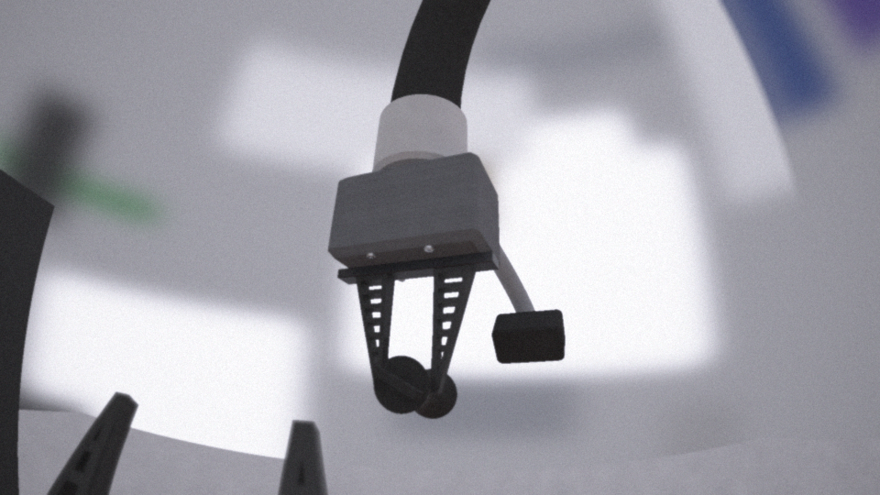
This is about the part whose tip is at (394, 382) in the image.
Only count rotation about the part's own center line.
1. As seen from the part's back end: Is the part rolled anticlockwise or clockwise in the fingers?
anticlockwise

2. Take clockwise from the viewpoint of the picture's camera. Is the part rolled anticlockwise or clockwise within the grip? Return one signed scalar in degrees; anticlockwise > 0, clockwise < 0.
-28

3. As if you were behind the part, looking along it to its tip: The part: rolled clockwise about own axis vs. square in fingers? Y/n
no

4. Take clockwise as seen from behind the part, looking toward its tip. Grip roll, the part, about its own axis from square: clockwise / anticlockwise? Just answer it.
anticlockwise
